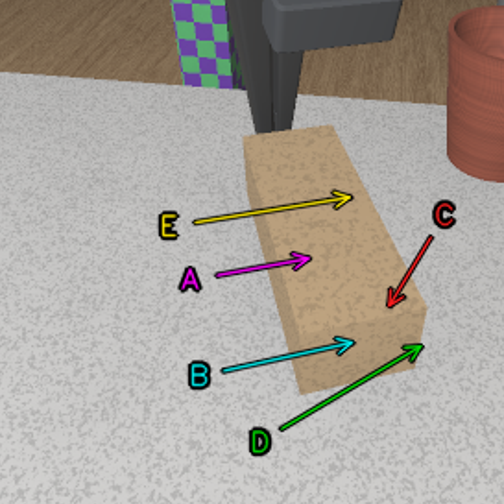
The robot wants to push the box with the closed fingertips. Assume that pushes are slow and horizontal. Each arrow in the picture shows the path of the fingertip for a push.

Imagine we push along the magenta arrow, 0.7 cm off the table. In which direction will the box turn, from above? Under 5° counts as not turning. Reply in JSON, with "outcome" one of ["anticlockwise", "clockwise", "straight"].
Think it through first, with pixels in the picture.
The push goes from (217, 275) to (308, 258).
In the picture, it goes mostly right.
The center of mass is at (318, 238). Projected to the push's height, it's at (318, 258).
The push's line passes through the center of mass.
Pushing right, through the center of mass, slides it with almost no turn.
Answer: {"outcome": "straight"}
